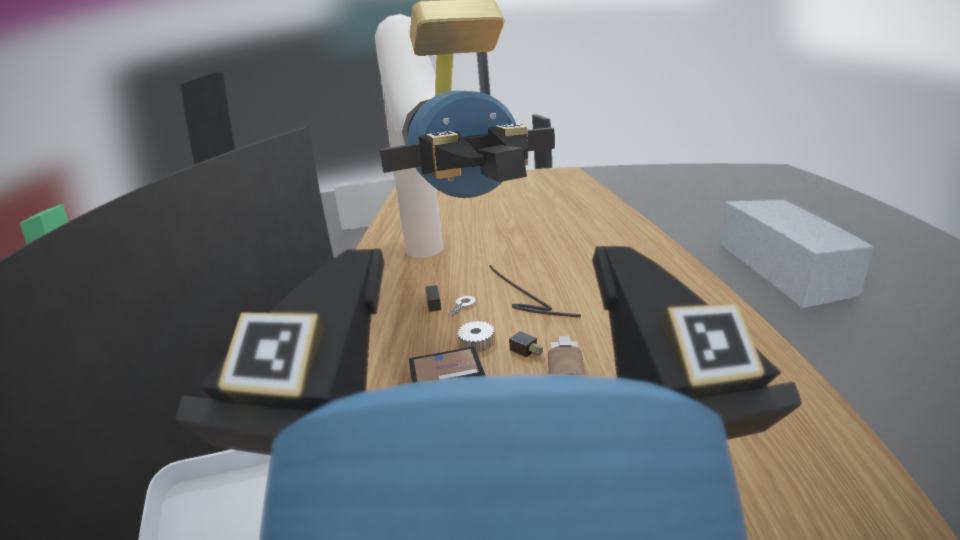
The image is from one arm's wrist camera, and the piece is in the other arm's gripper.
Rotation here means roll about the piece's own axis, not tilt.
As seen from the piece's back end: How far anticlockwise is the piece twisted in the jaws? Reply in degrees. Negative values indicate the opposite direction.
-3.8
